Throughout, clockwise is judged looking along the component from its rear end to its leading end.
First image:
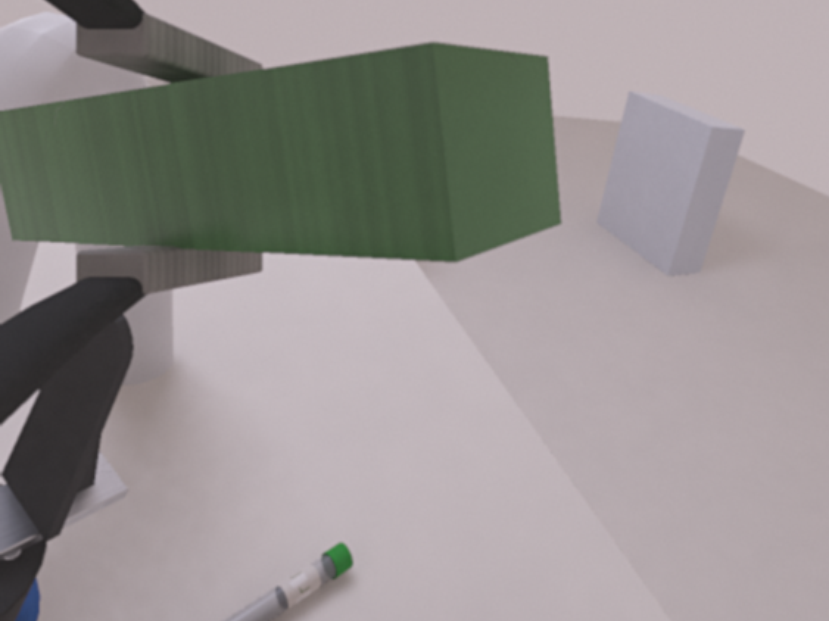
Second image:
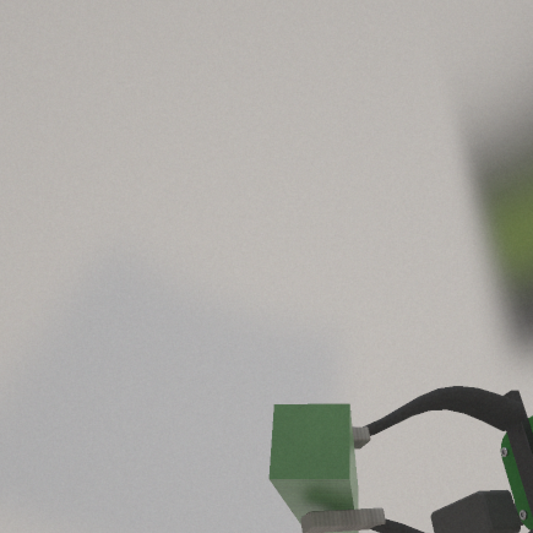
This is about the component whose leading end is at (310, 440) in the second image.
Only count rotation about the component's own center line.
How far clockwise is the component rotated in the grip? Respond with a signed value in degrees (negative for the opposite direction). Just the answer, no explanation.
-9
